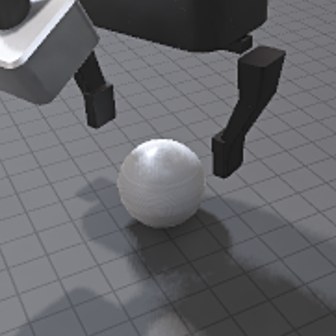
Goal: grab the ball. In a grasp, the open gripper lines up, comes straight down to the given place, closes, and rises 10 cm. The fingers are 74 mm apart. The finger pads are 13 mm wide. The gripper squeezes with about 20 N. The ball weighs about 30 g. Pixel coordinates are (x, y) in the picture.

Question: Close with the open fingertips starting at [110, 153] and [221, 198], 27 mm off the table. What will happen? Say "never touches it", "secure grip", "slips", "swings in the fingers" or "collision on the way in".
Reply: secure grip
